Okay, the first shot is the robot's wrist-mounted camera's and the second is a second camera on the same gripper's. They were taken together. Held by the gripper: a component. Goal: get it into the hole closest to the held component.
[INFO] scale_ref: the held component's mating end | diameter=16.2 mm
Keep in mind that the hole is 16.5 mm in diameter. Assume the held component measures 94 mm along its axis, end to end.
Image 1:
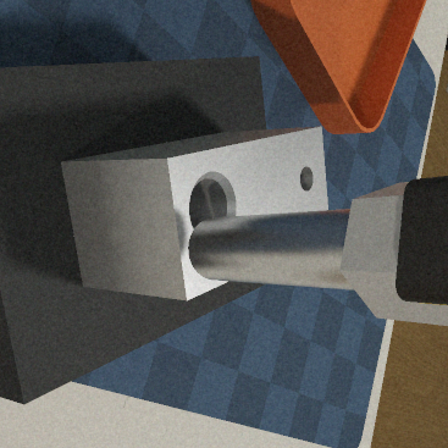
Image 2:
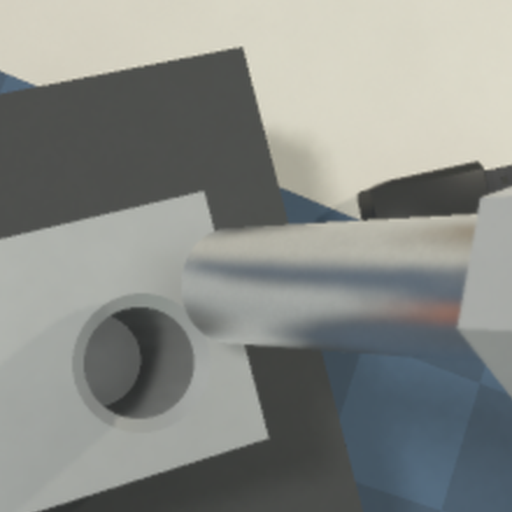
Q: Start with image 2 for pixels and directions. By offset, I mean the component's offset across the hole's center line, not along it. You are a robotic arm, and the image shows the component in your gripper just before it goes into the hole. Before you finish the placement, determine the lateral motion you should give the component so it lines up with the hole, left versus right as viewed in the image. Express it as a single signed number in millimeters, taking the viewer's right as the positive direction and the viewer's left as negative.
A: -10 mm

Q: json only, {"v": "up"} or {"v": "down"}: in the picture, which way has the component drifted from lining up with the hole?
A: {"v": "up"}

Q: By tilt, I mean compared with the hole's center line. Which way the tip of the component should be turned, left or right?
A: It should be turned to the right.

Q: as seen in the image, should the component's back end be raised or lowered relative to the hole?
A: it should be raised.
